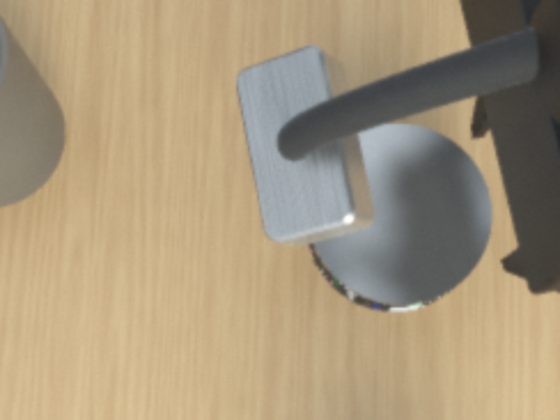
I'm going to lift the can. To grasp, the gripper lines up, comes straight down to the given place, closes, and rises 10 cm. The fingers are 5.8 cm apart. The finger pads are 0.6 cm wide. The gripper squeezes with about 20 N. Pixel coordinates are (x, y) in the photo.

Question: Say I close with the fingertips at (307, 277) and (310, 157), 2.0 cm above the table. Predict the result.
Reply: A finger catches its edge, and pushes it aside.
